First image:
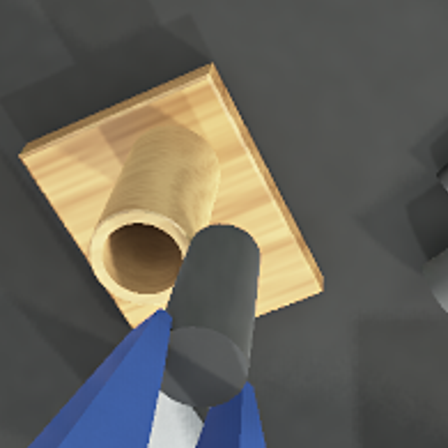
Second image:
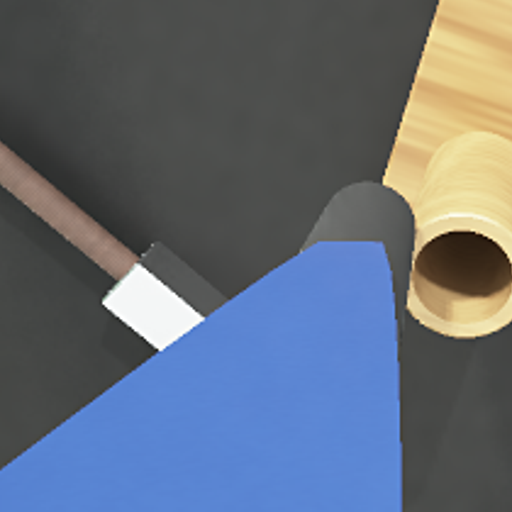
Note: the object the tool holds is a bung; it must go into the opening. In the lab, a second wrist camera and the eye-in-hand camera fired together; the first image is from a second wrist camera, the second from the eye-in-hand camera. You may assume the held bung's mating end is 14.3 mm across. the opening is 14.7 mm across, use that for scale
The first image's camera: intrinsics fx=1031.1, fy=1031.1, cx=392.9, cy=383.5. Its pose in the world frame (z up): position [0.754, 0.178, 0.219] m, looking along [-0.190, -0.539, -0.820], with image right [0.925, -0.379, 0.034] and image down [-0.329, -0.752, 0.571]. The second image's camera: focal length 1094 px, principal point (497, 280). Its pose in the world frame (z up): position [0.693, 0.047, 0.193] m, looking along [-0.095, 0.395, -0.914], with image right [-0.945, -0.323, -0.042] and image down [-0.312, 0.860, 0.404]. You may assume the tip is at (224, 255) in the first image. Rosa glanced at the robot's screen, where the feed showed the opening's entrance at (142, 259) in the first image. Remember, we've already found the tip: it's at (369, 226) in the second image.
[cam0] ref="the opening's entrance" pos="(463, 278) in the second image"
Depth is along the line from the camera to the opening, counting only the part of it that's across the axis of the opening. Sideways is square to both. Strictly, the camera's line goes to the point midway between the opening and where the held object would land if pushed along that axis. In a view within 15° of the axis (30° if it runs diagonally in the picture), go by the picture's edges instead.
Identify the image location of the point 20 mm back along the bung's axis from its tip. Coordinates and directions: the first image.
(210, 315)
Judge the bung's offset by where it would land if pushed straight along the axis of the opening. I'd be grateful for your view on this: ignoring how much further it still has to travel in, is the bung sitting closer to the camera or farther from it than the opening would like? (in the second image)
closer
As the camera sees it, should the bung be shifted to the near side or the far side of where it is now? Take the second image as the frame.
the far side
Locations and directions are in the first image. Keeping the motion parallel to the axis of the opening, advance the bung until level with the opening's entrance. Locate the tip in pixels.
(225, 249)
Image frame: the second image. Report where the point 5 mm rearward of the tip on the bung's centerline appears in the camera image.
(365, 239)
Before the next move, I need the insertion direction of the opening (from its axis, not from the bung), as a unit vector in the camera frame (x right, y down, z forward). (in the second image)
[0.04, -0.40, 0.91]
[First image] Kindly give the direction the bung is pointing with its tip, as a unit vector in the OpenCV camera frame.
[-0.02, -0.59, 0.81]
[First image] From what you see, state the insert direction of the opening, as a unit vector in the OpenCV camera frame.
[-0.03, -0.57, 0.82]
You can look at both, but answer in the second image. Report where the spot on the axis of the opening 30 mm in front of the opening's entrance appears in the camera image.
(445, 379)
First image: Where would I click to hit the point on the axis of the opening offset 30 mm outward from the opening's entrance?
(111, 348)
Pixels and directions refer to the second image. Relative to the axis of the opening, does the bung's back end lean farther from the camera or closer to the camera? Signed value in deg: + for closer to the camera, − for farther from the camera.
1
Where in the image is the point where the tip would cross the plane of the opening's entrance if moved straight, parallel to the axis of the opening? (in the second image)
(372, 220)
